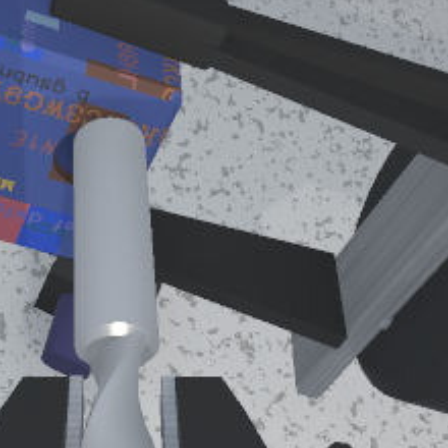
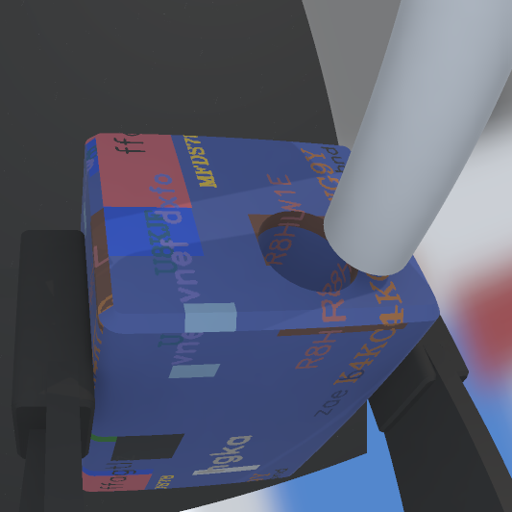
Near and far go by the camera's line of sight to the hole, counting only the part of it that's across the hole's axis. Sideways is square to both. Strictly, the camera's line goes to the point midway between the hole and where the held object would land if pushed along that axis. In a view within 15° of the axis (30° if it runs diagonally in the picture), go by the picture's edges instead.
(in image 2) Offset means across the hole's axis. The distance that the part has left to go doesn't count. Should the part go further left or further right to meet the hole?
left
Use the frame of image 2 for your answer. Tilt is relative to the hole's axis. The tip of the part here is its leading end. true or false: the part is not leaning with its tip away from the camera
false
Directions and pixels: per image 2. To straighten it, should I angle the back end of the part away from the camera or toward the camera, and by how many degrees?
Away from the camera, 5 degrees
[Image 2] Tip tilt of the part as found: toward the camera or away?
As found, the tip is tilted 5° away from the camera.
